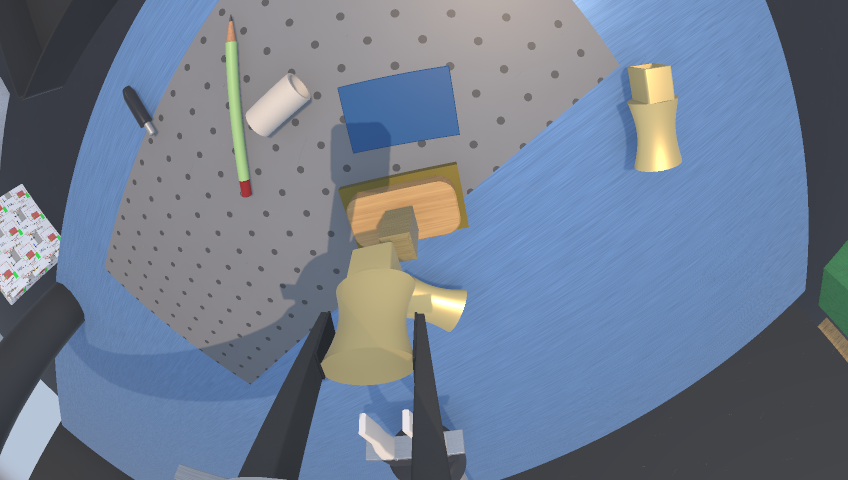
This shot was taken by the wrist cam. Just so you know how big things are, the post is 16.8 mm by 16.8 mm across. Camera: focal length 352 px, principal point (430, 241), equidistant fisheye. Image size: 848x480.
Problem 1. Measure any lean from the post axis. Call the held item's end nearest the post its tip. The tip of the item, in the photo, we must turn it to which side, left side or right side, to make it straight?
right
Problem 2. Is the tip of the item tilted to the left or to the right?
The tip is tilted to the left.
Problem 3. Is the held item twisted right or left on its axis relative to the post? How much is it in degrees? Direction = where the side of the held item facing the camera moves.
1 degree left
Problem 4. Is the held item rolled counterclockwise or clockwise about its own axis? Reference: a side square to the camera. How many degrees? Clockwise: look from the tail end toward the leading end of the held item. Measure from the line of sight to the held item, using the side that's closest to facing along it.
23 degrees counterclockwise
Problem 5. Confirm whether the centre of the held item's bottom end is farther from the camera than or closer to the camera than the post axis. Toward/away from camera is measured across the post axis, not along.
Farther
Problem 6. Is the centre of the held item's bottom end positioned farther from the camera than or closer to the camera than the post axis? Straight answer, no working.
Farther
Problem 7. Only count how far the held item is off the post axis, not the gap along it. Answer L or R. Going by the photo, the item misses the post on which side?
L
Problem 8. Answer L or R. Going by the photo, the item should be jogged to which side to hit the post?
R
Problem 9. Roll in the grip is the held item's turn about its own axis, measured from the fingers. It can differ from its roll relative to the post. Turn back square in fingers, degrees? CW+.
+12°
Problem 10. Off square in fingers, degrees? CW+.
-12°
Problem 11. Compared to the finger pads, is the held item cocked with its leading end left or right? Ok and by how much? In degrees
3 degrees left
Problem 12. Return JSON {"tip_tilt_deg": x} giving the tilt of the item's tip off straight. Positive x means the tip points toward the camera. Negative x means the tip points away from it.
{"tip_tilt_deg": 4}
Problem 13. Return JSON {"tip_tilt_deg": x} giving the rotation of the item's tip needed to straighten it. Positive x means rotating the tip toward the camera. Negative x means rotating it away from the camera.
{"tip_tilt_deg": -4}
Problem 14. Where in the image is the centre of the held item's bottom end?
(378, 262)
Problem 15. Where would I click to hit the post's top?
(397, 250)
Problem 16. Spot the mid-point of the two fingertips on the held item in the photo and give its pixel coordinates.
(373, 325)
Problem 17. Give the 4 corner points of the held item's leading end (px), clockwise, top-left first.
(351, 249), (392, 240), (403, 273), (365, 281)
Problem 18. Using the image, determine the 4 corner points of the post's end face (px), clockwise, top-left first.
(382, 242), (406, 238), (412, 258), (389, 262)
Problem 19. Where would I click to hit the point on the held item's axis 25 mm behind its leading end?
(374, 294)
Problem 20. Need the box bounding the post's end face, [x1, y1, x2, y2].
[382, 238, 412, 262]
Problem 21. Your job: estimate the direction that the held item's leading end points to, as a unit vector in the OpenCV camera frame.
[-0.05, -0.56, 0.83]
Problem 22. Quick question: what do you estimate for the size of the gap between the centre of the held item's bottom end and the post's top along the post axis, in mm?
3.7
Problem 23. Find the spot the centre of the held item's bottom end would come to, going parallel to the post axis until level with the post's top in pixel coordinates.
(378, 258)
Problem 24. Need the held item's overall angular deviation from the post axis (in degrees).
5
